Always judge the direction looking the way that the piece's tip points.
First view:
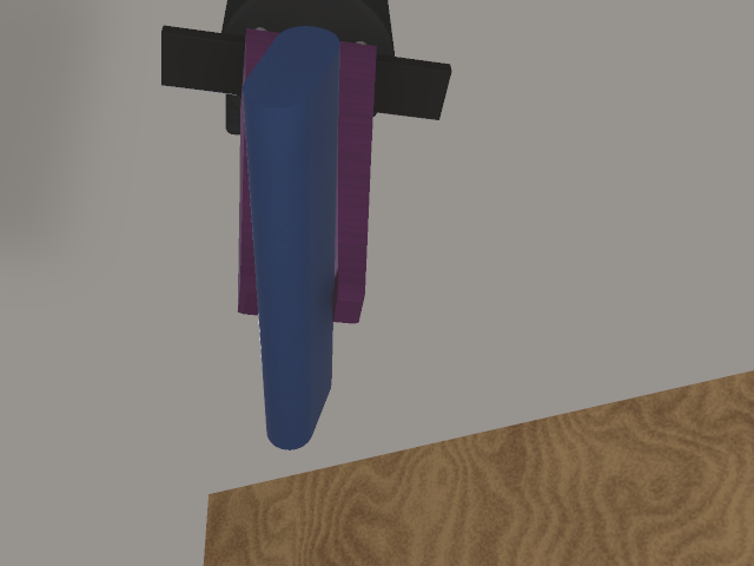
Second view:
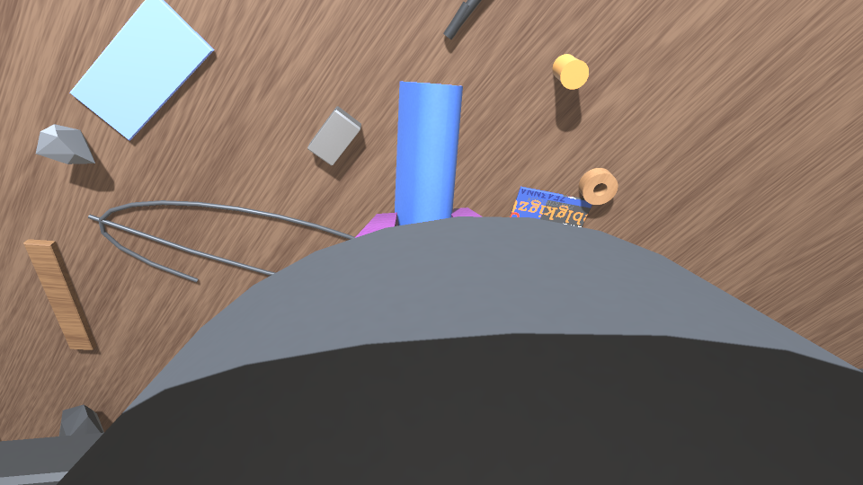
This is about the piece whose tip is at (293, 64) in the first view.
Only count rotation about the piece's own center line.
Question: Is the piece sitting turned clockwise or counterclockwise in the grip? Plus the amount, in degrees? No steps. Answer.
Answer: counterclockwise, 18°
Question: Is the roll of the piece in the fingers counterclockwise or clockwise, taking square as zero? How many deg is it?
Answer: counterclockwise, 18°
